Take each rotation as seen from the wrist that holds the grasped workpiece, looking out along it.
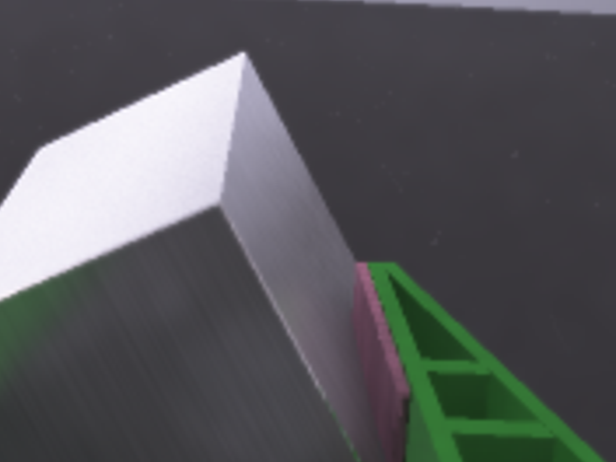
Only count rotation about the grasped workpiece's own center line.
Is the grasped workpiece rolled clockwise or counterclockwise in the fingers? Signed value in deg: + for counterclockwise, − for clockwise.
29
